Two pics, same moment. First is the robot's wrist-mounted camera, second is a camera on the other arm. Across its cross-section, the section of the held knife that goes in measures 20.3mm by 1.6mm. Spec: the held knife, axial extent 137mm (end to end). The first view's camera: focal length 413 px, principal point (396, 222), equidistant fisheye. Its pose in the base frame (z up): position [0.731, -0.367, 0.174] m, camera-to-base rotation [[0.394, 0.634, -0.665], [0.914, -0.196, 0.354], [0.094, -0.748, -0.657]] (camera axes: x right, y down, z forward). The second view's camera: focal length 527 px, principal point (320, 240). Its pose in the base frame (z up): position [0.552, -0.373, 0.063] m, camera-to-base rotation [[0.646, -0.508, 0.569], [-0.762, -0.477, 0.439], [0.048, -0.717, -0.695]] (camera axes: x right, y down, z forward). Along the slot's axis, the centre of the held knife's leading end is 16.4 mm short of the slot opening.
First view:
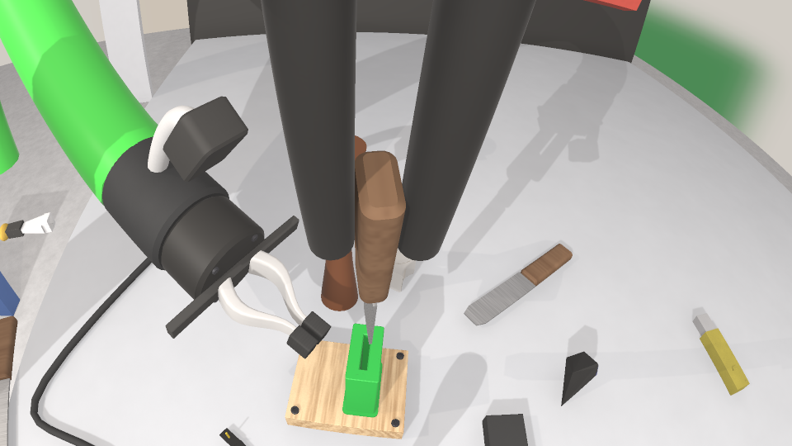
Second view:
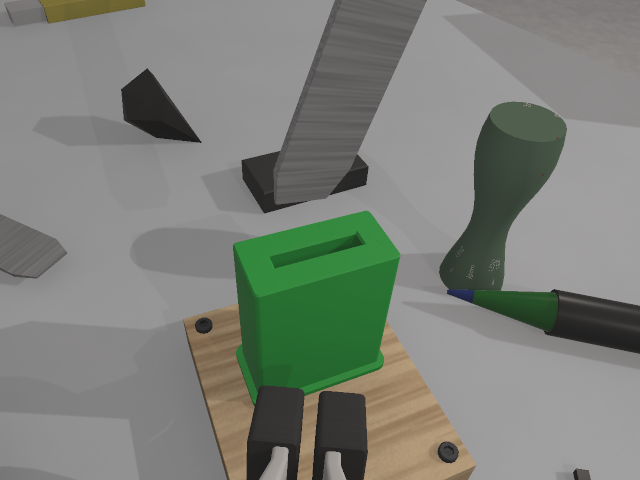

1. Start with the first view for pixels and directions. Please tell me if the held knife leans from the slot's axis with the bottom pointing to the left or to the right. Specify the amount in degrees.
0°
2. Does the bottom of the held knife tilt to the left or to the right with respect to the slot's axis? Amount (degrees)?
0°
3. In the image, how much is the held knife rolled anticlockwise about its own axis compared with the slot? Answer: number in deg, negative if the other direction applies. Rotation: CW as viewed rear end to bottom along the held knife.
+14
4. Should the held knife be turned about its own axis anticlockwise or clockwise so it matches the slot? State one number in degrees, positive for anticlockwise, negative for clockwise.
-14
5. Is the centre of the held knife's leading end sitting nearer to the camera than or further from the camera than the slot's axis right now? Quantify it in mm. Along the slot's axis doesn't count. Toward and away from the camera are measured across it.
4 mm further
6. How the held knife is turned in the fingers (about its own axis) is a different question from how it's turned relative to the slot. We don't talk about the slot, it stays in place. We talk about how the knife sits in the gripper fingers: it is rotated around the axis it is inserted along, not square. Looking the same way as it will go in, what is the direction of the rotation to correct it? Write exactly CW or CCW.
CW
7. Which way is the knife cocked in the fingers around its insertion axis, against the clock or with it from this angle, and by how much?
Against the clock, 7°
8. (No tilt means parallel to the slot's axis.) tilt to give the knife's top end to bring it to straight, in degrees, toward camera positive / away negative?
-20°
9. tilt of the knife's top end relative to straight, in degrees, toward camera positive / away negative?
+20°
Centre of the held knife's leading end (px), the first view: (367, 328)
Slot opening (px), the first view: (365, 351)
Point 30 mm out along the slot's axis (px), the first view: (367, 321)
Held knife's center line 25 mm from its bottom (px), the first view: (368, 315)
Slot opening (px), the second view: (316, 249)
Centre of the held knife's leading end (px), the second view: (301, 200)
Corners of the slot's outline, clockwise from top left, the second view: (269, 255), (356, 232), (363, 243), (274, 266)
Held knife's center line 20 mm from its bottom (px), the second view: (335, 117)
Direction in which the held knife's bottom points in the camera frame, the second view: [-0.35, 0.77, 0.54]
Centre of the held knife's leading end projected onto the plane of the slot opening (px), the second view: (299, 253)
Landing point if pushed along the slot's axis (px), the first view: (366, 344)
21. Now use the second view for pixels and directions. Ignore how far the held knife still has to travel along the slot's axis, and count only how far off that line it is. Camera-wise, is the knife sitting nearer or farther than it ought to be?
nearer
